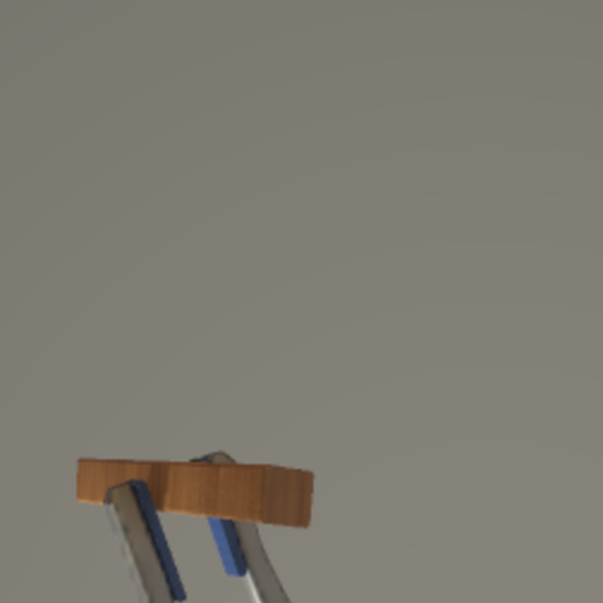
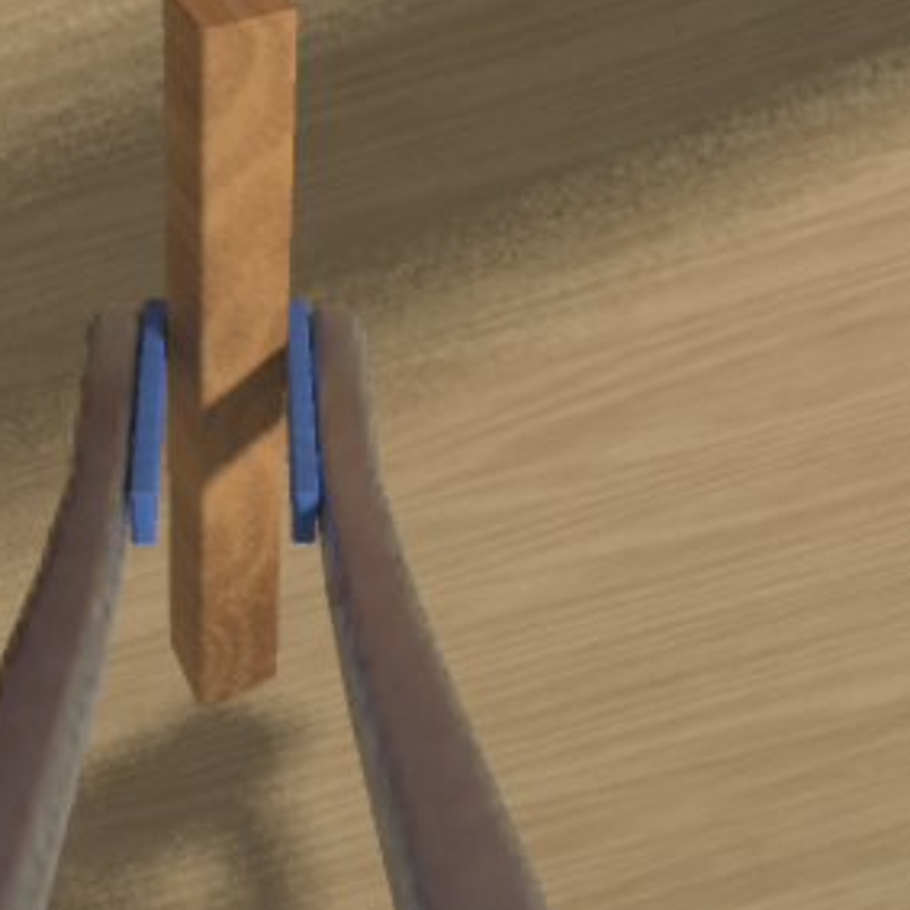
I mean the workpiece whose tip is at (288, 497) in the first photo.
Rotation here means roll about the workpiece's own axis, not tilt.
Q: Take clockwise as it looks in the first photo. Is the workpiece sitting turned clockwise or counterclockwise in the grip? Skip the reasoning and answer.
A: Clockwise

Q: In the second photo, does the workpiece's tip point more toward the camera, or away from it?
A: Away
